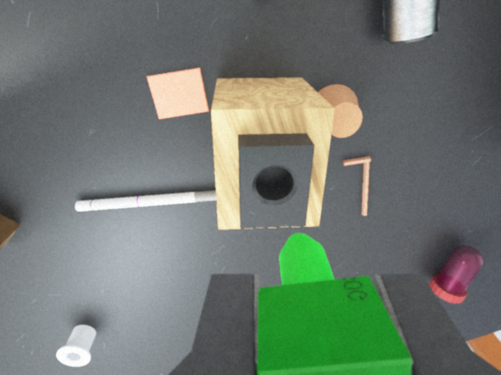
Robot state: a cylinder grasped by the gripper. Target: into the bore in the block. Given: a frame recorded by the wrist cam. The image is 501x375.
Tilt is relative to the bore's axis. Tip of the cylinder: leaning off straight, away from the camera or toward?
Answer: Away
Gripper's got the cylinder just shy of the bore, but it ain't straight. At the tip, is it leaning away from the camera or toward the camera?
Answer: Away
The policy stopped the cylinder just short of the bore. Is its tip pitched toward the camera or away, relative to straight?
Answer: Its tip is pitched away from the camera.
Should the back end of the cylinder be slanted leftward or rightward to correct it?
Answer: It should be slanted rightward.
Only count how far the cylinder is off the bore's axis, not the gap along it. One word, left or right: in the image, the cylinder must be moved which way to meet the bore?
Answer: left
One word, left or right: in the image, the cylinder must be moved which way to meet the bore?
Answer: left
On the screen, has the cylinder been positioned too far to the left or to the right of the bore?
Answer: It has been positioned too far to the right.
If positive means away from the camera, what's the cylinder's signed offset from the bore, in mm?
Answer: -0.9 mm
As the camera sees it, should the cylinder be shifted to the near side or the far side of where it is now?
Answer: the far side
